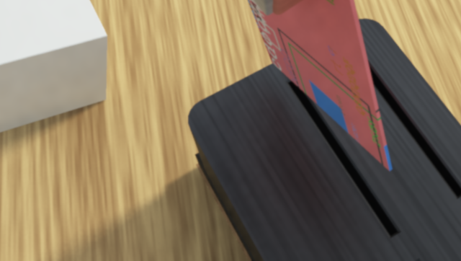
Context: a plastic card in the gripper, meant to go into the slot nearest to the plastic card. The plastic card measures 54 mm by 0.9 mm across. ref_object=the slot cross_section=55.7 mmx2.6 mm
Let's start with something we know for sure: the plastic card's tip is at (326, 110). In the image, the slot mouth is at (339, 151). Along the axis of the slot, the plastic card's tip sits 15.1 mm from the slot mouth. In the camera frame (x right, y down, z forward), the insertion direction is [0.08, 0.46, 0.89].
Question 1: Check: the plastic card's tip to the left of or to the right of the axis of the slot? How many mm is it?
5 mm left
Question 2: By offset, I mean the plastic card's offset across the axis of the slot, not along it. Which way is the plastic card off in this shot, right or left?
It's off to the left.
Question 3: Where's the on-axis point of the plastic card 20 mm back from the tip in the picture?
(310, 63)
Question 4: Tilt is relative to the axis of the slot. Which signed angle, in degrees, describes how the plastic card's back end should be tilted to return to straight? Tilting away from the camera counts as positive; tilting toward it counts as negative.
-11°
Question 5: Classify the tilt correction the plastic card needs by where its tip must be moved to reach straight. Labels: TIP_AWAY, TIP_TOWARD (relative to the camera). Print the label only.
TIP_AWAY
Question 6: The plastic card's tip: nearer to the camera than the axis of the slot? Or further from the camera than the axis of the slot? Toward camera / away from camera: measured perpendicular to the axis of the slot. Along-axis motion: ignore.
Further
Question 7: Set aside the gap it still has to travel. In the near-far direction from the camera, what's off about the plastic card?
It's too far from the camera.
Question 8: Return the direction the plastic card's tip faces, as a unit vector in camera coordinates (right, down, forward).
[0.29, 0.63, 0.72]
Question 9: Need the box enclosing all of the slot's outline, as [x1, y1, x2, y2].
[287, 78, 398, 235]
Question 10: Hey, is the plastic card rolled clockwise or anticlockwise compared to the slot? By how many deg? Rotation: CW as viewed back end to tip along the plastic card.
7° anticlockwise
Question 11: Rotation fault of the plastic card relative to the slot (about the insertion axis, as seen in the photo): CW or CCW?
CCW
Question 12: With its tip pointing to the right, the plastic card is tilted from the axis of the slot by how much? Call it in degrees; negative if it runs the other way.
14
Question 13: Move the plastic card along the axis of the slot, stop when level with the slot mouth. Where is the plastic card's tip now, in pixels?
(324, 132)
